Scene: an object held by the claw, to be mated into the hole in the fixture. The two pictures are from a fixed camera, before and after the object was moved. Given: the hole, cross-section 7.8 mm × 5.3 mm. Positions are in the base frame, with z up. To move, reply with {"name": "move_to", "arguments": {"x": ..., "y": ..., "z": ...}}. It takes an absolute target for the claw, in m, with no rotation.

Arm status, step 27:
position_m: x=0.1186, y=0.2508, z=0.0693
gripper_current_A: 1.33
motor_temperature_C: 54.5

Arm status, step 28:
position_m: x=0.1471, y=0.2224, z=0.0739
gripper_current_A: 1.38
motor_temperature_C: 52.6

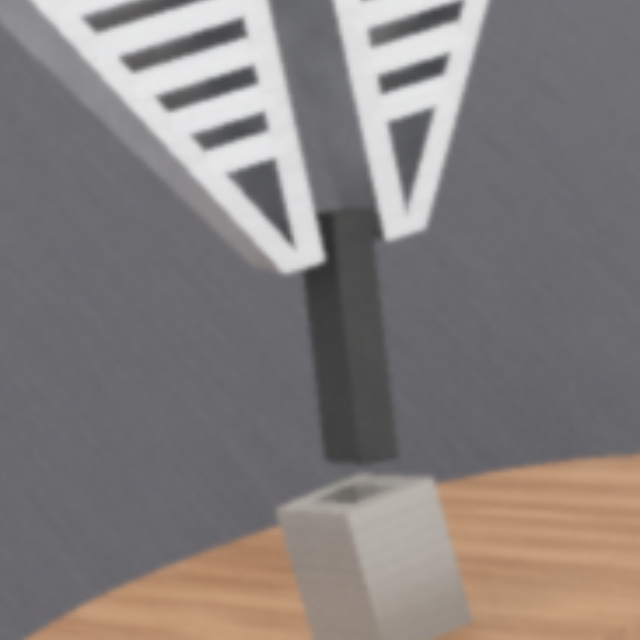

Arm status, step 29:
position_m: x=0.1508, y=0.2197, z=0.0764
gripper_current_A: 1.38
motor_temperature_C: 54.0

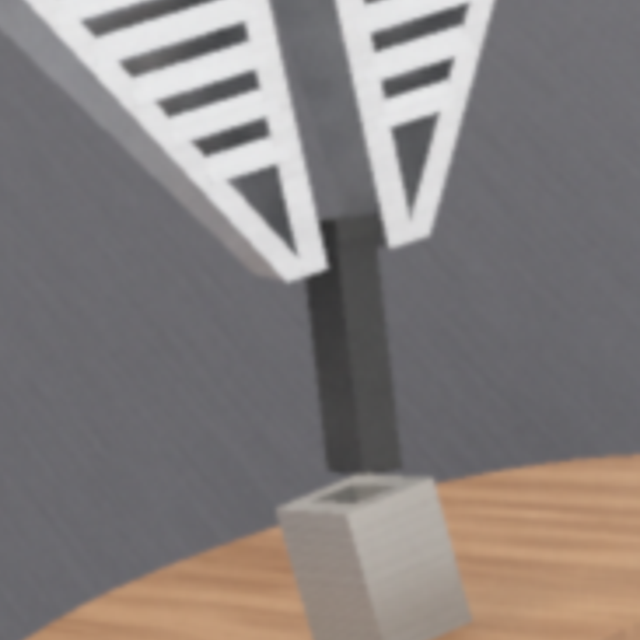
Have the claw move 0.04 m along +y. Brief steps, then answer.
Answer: Now at x=0.1508, y=0.2197, z=0.0764
Move by x=0.0000, y=0.0400, z=0.0000
x: 0.1508 + 0.0000 = 0.1508
y: 0.2197 + 0.0400 = 0.2597
z: 0.0764 + 0.0000 = 0.0764
Final answer: {"name": "move_to", "arguments": {"x": 0.1508, "y": 0.2597, "z": 0.0764}}
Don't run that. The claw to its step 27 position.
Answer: {"name": "move_to", "arguments": {"x": 0.1186, "y": 0.2508, "z": 0.0693}}
